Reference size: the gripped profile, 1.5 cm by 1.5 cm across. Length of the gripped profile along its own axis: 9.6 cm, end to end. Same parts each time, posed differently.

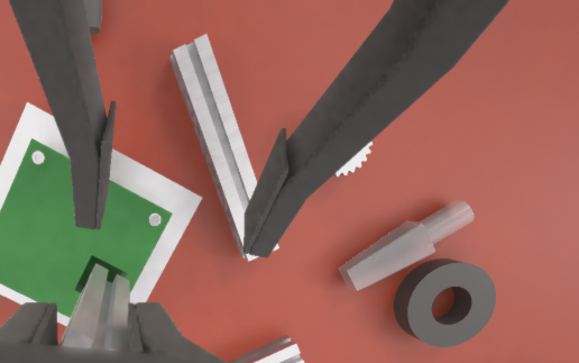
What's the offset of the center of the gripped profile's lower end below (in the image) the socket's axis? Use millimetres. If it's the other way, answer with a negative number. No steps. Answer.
0.7
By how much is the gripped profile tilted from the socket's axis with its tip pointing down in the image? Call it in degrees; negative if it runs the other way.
1
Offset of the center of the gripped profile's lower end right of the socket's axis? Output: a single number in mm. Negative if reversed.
1.6
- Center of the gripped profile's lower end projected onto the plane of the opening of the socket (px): (104, 283)

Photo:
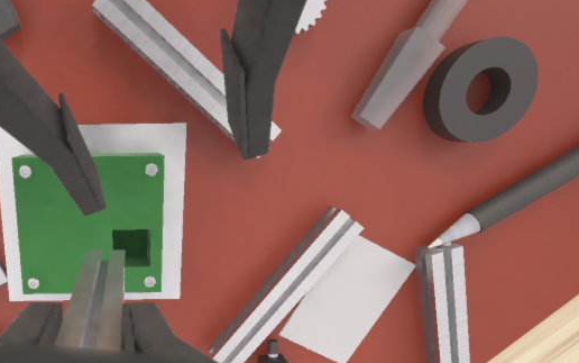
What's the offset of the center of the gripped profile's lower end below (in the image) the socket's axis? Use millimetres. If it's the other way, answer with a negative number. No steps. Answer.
2.7
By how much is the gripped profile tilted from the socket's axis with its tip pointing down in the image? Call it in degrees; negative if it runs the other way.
-1
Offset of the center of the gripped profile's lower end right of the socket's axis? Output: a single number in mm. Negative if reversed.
-11.1
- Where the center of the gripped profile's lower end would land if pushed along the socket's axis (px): (106, 254)

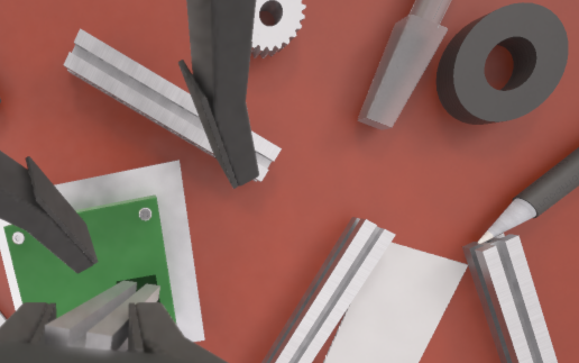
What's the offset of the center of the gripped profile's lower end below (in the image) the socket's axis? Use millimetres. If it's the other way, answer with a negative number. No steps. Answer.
0.0
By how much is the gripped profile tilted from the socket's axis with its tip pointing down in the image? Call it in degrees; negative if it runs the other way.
5
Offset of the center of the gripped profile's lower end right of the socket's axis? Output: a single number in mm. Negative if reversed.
0.2
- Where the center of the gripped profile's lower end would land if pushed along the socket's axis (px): (139, 297)

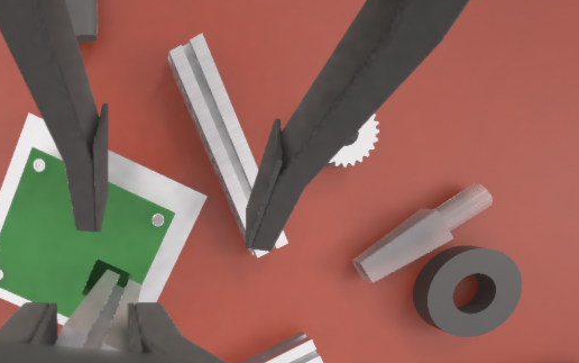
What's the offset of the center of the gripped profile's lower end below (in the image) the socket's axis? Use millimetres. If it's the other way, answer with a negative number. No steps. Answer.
1.8
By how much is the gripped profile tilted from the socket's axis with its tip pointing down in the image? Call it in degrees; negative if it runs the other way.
1
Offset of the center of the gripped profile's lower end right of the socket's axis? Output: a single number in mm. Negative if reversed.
4.6
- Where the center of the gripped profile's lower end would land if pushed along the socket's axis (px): (117, 288)

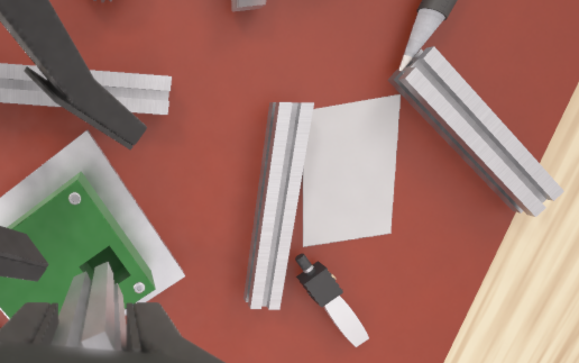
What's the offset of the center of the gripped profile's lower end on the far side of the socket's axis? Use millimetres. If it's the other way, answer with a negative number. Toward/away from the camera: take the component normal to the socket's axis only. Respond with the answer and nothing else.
-0.5
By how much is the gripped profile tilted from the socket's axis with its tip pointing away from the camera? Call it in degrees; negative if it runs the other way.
8
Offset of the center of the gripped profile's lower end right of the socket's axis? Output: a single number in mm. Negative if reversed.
-2.4
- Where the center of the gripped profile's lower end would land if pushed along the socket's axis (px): (99, 269)

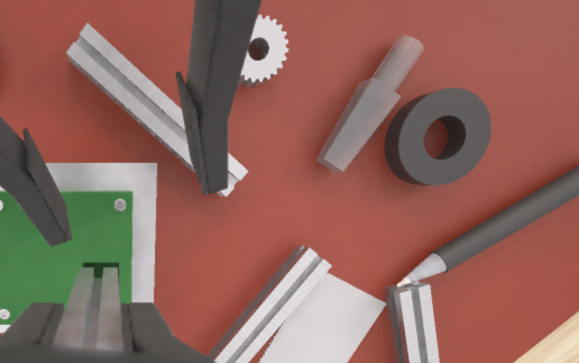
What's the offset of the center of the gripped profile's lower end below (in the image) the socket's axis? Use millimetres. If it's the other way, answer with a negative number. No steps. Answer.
-2.3
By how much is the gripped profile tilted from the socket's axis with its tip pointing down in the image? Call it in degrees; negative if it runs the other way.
0
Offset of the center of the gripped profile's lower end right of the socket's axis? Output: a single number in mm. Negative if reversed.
-0.6
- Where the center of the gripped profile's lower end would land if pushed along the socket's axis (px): (99, 276)

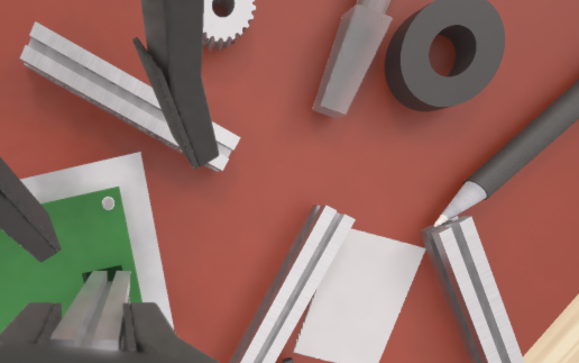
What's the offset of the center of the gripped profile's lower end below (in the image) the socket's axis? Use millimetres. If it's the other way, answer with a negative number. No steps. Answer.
-0.4
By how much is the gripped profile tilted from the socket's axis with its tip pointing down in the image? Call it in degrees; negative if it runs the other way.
0
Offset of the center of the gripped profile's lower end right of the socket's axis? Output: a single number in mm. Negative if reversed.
2.4
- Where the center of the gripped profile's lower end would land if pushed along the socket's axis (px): (111, 288)

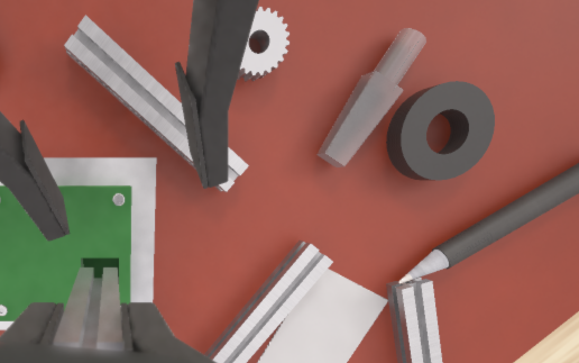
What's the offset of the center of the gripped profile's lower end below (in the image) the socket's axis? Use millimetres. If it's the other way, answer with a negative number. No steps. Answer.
0.0
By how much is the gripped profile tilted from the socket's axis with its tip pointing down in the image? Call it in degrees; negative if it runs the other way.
0
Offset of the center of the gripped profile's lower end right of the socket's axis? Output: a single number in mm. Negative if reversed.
0.0
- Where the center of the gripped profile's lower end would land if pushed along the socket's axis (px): (99, 276)
